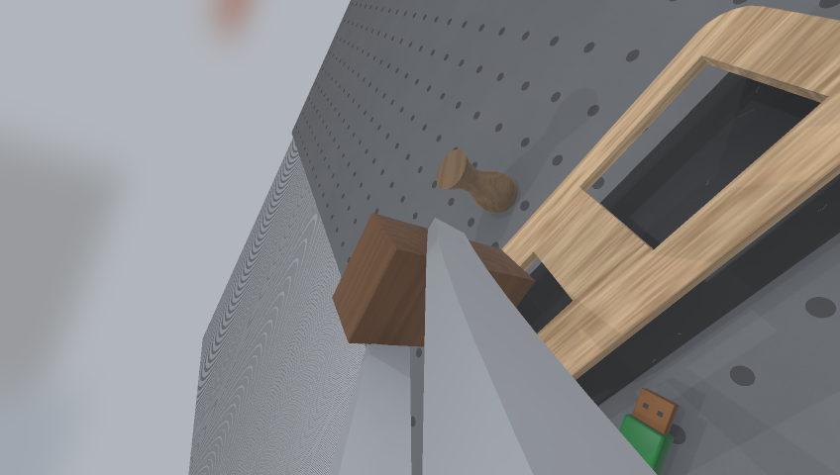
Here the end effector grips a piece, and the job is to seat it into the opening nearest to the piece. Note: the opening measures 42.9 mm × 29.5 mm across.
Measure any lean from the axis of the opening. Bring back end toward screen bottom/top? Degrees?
Toward screen top, 4°
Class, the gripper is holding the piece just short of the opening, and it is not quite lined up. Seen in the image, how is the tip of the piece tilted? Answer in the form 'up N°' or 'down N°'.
up 4°
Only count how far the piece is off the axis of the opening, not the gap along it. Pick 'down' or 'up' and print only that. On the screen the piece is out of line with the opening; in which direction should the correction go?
down
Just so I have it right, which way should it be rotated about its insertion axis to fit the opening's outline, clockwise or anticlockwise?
Clockwise
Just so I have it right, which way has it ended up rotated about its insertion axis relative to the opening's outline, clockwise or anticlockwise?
Anticlockwise
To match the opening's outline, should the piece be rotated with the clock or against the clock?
with
